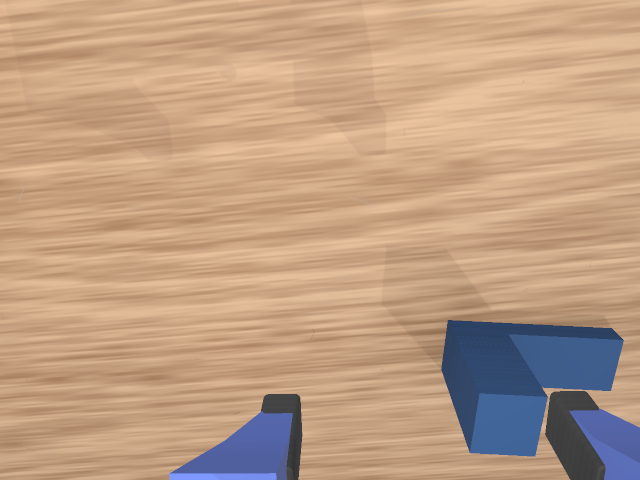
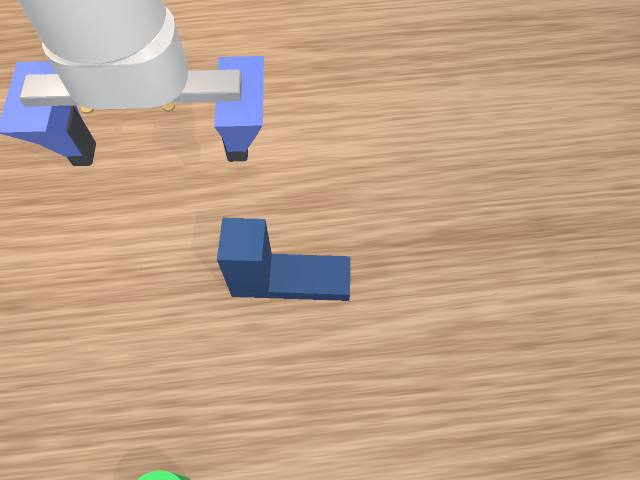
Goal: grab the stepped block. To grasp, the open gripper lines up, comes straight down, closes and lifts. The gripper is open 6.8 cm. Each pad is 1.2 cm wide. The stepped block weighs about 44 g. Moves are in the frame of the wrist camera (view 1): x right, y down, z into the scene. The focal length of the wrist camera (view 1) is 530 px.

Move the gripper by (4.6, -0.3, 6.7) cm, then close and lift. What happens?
It's held firmly, and lifts cleanly.
